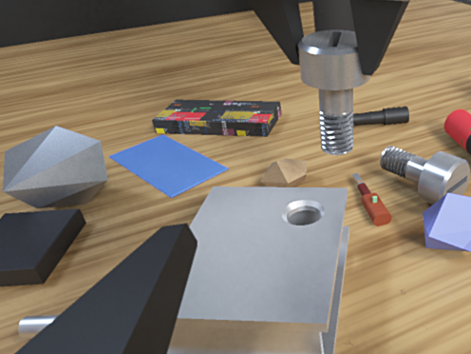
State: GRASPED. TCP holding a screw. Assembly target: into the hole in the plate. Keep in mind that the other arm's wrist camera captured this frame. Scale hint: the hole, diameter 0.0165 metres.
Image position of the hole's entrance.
[303, 212]

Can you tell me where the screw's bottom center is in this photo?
[337, 147]

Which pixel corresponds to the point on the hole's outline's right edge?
[320, 210]

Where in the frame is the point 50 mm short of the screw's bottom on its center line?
[334, 41]

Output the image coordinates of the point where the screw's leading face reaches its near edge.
[338, 155]

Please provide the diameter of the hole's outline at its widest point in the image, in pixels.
34 px

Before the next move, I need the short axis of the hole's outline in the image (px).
20 px

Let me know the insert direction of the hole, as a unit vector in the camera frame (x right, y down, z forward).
[0.04, 0.81, 0.58]

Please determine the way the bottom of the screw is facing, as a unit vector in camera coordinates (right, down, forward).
[0.01, 0.80, 0.60]

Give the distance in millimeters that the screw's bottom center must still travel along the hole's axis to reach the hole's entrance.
23.1 mm

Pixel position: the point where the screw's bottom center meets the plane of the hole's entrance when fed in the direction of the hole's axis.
[339, 187]

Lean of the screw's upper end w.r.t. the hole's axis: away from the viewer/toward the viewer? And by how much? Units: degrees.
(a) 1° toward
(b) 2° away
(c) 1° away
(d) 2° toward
d

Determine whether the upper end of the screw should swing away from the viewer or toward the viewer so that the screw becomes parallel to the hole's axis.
away

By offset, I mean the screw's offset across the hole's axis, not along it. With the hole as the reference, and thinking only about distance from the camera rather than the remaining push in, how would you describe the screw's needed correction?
Closer to the camera

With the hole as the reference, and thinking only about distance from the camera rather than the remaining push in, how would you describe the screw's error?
Further from the camera than the target

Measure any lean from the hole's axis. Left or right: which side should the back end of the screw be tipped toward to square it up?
Left

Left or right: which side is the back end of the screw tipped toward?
Right

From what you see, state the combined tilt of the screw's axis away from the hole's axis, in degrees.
2°
